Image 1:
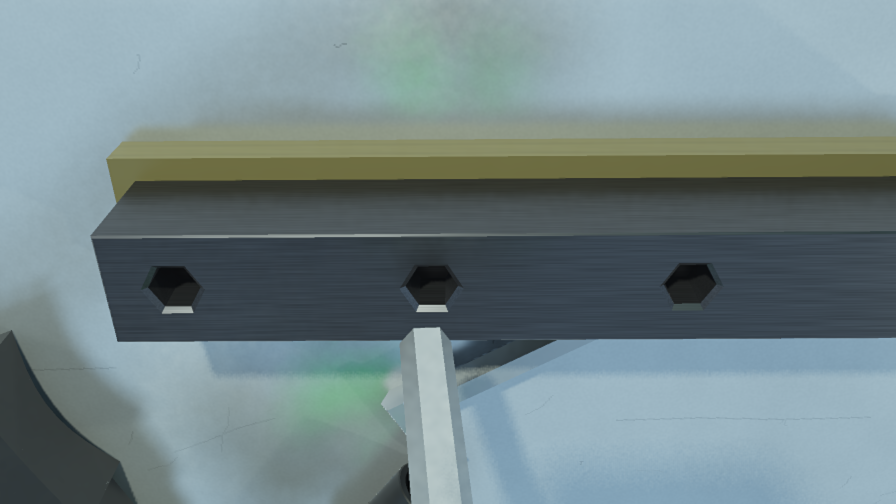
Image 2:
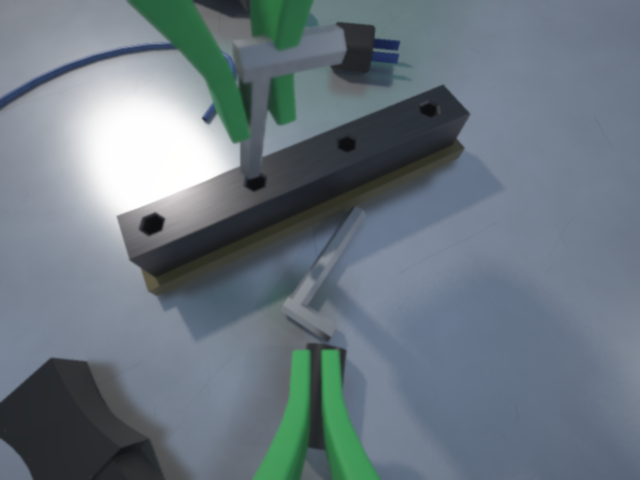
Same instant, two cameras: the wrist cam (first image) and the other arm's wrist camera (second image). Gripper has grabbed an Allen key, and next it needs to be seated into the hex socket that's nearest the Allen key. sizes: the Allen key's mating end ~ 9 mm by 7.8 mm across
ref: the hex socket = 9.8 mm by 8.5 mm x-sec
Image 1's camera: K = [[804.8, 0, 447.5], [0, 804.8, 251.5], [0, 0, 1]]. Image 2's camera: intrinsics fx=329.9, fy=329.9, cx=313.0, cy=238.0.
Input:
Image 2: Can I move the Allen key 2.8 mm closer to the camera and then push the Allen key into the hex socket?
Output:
Not yet. That move goes the wrong way. Tilt the Allen key's back end 8° left and 14° farther from the camera, pivoting on its tip. Turn it 4° counterclockwise, as seen from its back end. Move the Allen key 2.8 mm farther from the camera. Then push it straight in.
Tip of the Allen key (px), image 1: [425, 340]
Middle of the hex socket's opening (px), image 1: [431, 288]
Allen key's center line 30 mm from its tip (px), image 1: [441, 498]
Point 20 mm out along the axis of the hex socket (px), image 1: [429, 353]
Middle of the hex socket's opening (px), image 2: [255, 181]
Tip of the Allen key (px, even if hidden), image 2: [250, 169]
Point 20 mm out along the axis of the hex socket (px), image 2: [247, 152]
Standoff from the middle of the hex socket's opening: 12.5 mm
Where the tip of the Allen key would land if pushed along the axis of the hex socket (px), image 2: [255, 186]
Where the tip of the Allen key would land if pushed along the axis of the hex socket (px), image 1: [426, 300]

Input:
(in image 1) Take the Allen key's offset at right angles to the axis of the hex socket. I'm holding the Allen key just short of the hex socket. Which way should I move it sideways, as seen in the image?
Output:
Right.

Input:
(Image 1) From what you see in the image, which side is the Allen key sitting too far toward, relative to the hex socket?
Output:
The left
